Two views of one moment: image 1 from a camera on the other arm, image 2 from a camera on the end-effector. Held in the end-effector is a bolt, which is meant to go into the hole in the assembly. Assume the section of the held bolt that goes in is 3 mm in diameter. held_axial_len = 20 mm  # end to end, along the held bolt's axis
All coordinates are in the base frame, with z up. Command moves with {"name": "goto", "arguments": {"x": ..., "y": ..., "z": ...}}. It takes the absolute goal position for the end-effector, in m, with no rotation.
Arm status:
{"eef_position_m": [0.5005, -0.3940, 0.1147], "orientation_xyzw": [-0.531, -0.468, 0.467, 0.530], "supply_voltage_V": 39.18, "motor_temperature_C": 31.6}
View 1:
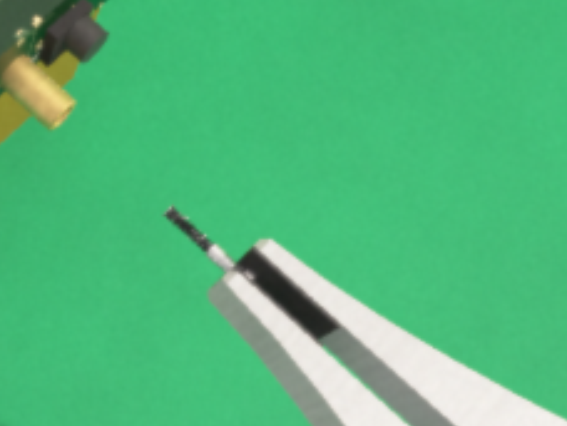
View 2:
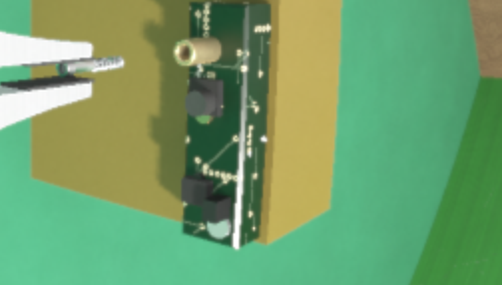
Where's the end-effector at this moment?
[0.5005, -0.3940, 0.1147]
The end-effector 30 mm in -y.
{"name": "goto", "arguments": {"x": 0.5005, "y": -0.4240, "z": 0.1147}}
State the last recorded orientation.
[-0.531, -0.468, 0.467, 0.530]
